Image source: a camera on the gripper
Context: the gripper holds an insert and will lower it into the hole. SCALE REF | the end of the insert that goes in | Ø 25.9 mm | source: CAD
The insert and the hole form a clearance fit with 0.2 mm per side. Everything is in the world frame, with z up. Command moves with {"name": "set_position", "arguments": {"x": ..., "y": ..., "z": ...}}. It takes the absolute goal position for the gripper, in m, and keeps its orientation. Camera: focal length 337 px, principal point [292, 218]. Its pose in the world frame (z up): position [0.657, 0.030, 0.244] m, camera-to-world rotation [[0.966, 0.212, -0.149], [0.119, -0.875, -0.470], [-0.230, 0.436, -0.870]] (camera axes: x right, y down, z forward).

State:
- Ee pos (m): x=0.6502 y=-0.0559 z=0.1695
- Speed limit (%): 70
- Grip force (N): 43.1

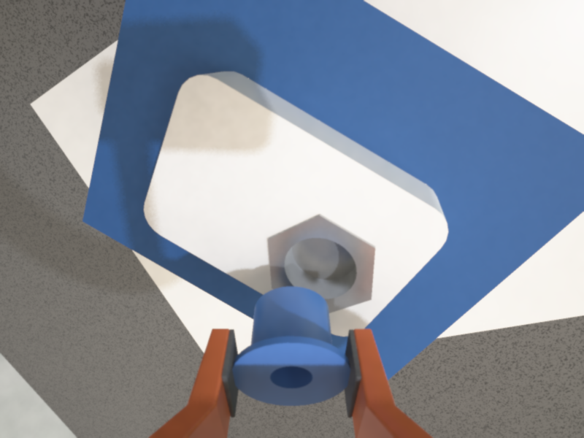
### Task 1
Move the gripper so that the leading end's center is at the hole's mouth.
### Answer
{"name": "set_position", "arguments": {"x": 0.6565, "y": -0.0438, "z": 0.1582}}
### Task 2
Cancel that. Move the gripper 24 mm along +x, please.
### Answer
{"name": "set_position", "arguments": {"x": 0.6742, "y": -0.0559, "z": 0.1695}}
